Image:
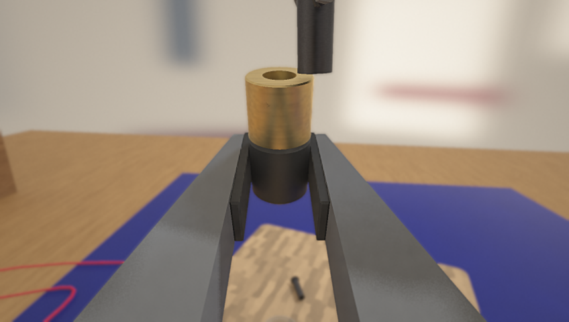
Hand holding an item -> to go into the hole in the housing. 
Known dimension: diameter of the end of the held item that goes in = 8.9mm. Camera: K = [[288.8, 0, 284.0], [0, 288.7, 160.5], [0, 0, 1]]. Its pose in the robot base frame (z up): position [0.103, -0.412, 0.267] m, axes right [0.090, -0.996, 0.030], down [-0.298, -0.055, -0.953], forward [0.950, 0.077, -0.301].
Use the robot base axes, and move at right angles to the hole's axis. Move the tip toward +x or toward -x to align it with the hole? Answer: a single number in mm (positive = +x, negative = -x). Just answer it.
4.0

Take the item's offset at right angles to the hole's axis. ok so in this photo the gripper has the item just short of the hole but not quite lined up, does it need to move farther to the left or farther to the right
farther to the left

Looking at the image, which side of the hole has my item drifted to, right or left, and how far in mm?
Right, 9.2 mm

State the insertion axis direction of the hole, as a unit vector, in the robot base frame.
[0.25, 0.00, -0.97]

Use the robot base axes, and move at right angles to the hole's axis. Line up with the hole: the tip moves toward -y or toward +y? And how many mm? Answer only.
9.5 mm +y

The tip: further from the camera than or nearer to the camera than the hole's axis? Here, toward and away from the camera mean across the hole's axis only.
nearer

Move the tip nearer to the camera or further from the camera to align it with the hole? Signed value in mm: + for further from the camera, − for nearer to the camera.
4.6

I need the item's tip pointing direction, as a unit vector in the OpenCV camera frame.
[0.03, 0.92, 0.38]

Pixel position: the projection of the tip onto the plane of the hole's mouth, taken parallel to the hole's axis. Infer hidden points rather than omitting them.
(314, 80)

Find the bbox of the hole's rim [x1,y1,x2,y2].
[262, 70, 296, 80]

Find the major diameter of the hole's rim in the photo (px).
34

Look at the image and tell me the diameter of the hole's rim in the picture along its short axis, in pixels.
10

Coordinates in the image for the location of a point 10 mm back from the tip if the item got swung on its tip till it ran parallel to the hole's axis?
(317, 29)

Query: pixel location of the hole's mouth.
(279, 75)

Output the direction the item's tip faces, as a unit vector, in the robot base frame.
[0.09, -0.05, -0.99]

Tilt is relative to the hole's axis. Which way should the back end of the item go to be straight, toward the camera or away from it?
Toward the camera, by 10°.

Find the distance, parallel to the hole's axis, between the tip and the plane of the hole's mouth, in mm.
2.1 mm

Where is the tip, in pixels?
(314, 72)

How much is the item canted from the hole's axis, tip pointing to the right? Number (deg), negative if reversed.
2

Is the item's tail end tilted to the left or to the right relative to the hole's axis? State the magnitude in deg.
2° left
